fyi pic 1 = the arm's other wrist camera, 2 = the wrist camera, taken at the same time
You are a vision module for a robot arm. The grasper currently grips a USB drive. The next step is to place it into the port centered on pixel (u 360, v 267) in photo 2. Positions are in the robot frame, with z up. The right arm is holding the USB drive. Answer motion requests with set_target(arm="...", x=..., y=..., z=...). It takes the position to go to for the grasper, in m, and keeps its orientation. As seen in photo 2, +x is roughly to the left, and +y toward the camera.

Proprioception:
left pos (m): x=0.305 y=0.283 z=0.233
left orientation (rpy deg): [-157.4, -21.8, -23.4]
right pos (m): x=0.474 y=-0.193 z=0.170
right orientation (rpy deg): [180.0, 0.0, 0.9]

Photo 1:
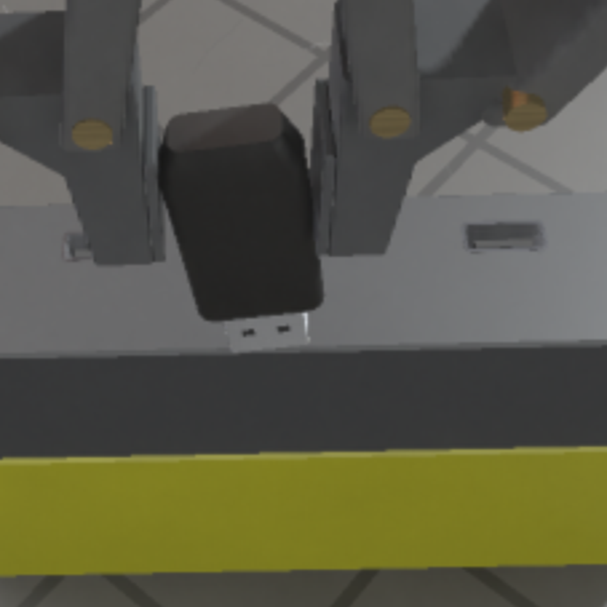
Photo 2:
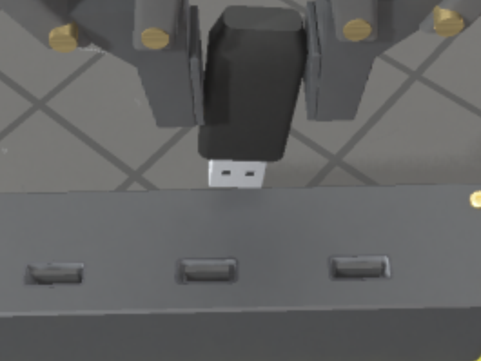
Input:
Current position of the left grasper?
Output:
x=0.305 y=0.283 z=0.233

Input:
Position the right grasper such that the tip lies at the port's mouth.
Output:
set_target(arm="right", x=0.447, y=-0.172, z=0.167)
